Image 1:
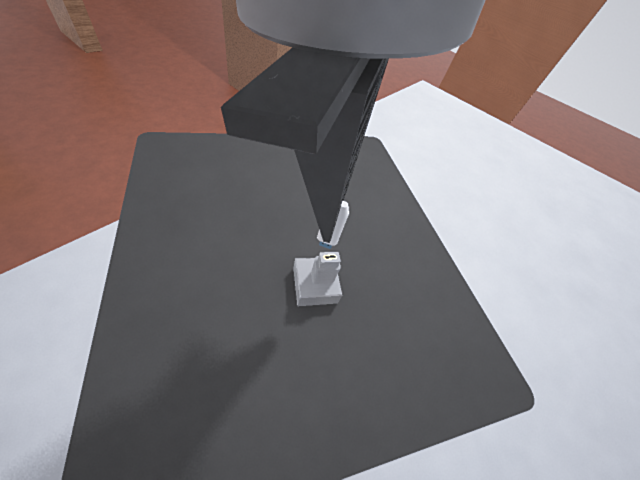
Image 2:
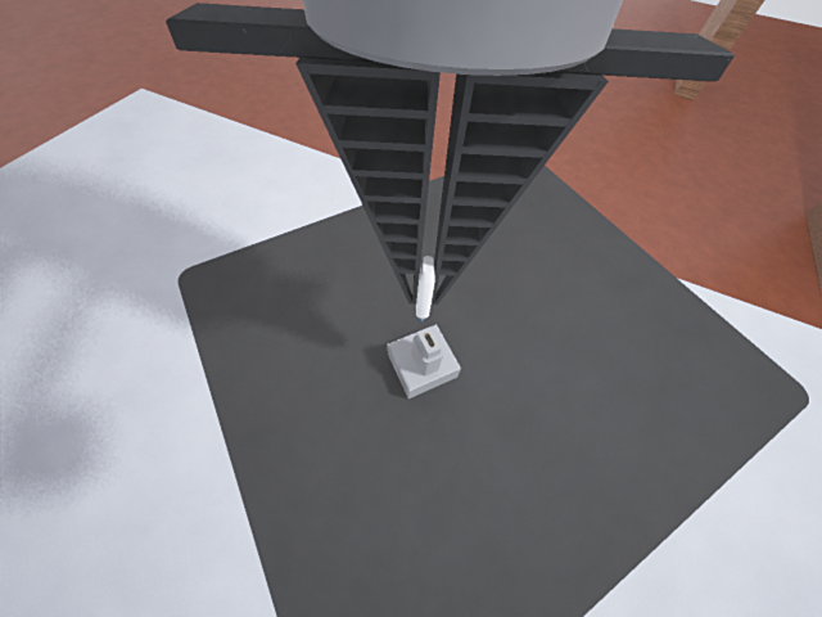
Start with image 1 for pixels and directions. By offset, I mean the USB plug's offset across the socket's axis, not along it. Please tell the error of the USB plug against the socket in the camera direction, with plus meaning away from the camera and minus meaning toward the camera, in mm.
-5.7 mm
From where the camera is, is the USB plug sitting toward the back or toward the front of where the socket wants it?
front
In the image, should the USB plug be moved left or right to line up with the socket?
Right
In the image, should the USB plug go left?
No
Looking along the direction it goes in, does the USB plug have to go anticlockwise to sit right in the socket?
Yes
